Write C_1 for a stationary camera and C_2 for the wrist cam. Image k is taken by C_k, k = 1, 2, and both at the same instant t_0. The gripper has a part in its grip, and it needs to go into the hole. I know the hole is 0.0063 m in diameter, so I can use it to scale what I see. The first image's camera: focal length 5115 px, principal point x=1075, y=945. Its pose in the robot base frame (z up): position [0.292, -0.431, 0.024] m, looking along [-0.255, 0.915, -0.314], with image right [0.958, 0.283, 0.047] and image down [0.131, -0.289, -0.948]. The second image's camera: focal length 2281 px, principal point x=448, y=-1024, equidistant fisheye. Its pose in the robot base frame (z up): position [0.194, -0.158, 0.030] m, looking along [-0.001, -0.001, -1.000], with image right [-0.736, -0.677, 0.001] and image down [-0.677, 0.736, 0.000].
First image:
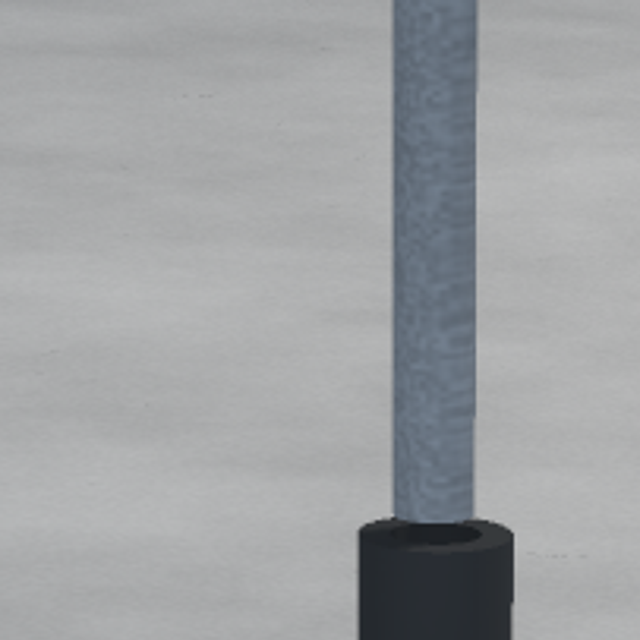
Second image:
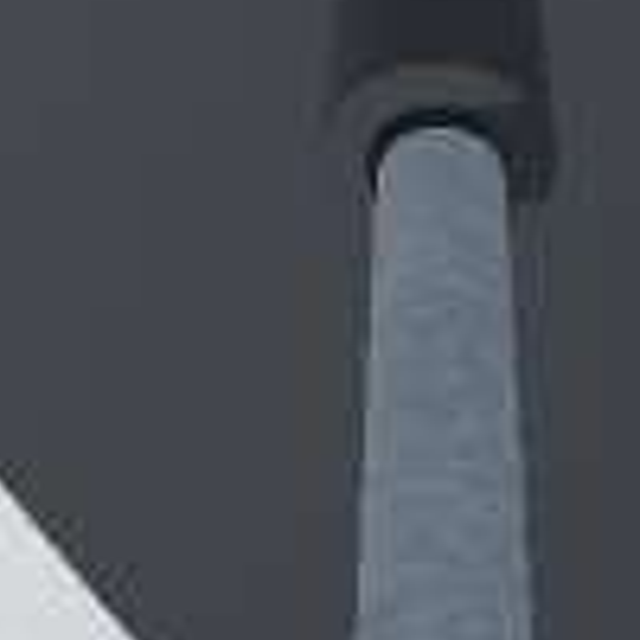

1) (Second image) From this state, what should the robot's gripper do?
It's lined up and straight, so push it straight in.
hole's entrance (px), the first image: x=435, y=533
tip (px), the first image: x=433, y=513
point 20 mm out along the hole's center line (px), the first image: x=438, y=239
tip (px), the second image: x=440, y=180
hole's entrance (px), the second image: x=437, y=164
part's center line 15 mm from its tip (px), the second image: x=442, y=371
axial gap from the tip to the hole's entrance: 1 mm
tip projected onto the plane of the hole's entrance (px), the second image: x=440, y=165
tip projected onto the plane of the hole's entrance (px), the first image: x=433, y=533
